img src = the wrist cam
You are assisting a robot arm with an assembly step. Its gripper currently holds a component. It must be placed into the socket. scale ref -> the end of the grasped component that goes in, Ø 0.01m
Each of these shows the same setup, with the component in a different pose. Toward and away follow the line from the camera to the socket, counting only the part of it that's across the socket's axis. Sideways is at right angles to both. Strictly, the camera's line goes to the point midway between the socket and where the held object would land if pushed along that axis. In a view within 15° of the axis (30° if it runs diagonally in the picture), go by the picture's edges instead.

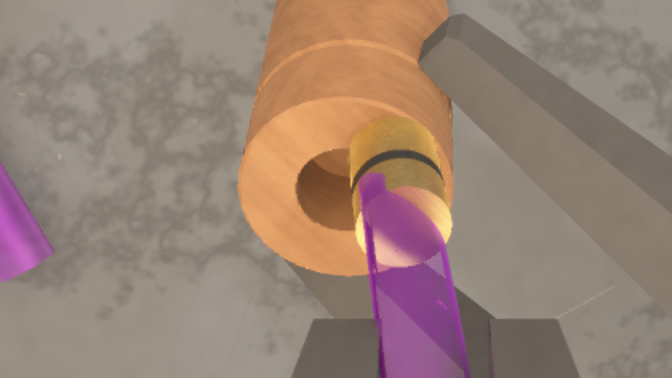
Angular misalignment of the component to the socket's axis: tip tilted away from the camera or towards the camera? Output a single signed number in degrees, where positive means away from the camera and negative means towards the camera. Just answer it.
1.1
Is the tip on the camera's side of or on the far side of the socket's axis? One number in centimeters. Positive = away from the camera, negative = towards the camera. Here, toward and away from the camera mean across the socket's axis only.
-0.62
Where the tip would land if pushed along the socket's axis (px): (392, 148)

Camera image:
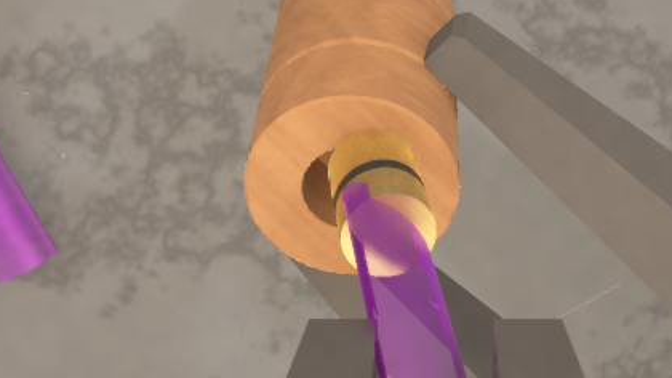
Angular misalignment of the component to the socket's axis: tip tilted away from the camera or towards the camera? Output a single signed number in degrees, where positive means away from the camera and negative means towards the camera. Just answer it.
4.5
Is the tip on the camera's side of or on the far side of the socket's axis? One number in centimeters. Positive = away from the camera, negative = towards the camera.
-0.41
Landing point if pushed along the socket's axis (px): (371, 161)

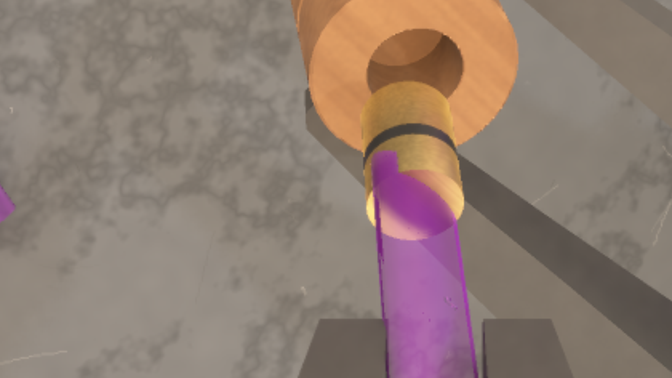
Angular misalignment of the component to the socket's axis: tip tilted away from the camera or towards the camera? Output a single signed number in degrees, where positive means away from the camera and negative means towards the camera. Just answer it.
-6.4
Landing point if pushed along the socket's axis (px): (393, 75)

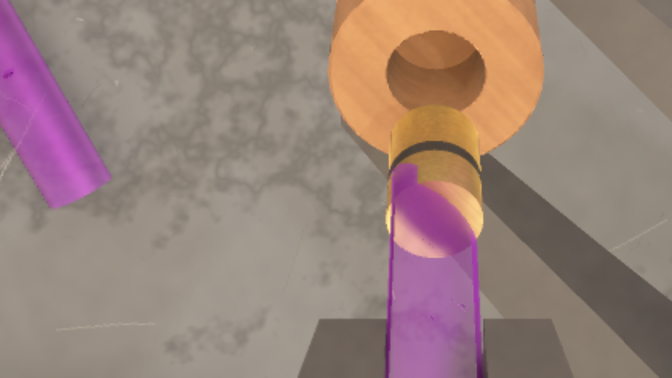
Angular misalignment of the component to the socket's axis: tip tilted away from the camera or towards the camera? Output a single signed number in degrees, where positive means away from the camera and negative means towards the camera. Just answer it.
-2.3
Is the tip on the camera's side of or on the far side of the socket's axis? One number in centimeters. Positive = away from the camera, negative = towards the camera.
0.49
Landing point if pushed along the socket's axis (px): (434, 111)

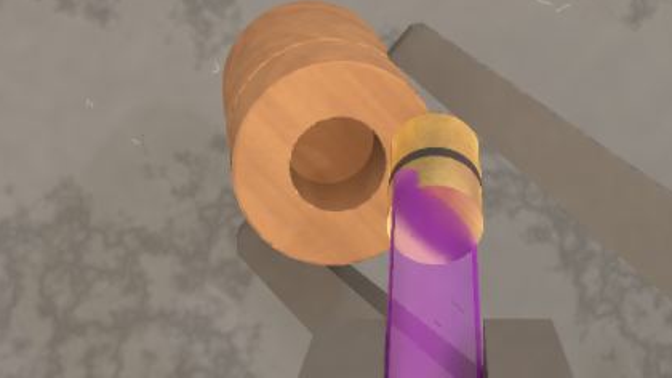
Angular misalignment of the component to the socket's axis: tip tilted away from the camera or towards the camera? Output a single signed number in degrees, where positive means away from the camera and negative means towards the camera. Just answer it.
-11.9
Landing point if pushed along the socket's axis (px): (422, 129)

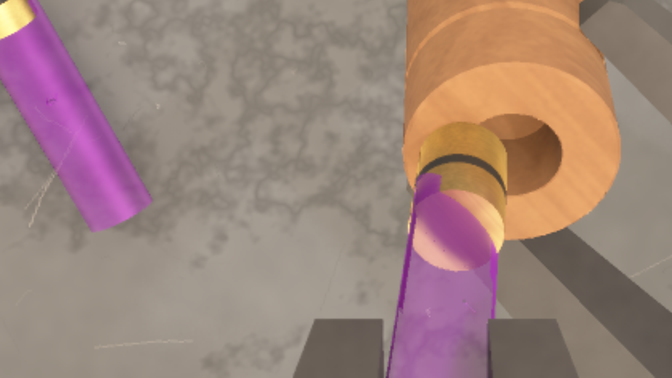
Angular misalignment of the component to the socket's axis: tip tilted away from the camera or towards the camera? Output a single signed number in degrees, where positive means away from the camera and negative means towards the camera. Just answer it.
5.1
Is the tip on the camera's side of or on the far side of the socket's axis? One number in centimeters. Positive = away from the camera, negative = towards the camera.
-0.05
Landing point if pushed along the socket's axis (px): (463, 154)
